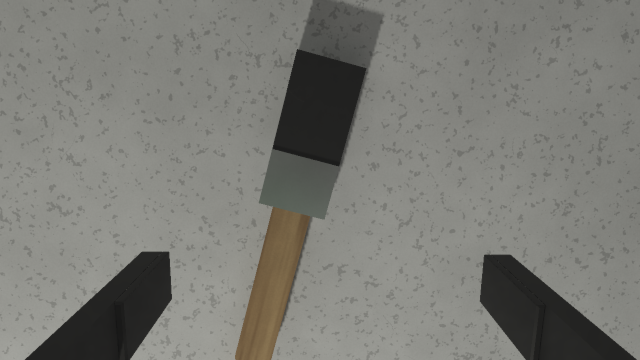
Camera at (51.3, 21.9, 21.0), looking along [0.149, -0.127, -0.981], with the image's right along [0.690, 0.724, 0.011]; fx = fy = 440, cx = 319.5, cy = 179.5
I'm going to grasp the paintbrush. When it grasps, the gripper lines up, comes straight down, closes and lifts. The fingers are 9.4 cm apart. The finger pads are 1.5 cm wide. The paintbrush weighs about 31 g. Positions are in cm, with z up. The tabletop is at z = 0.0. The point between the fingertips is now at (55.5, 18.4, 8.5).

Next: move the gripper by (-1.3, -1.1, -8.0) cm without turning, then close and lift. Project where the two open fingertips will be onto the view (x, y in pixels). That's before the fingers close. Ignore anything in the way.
(190, 203) and (385, 205)

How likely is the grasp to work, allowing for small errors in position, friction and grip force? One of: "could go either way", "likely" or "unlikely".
likely
